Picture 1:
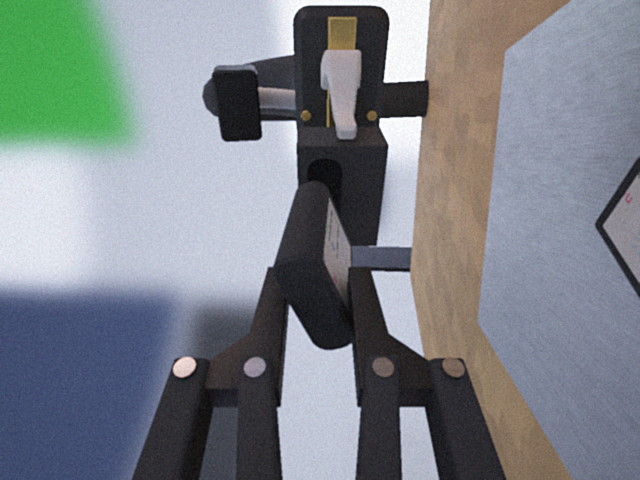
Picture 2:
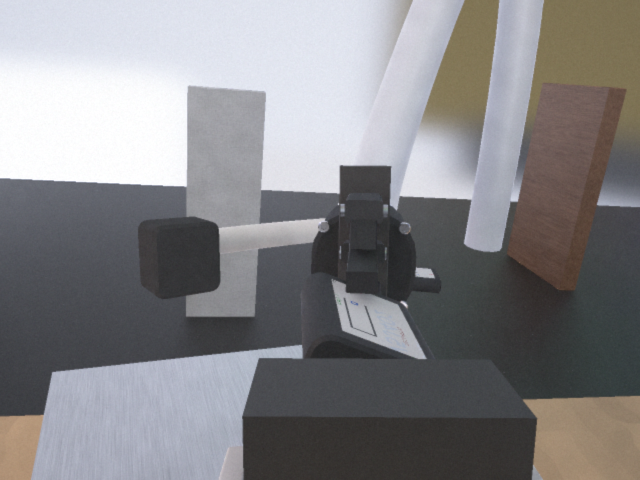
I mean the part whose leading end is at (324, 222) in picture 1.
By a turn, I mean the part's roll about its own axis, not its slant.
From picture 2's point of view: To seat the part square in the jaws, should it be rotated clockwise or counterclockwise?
counterclockwise
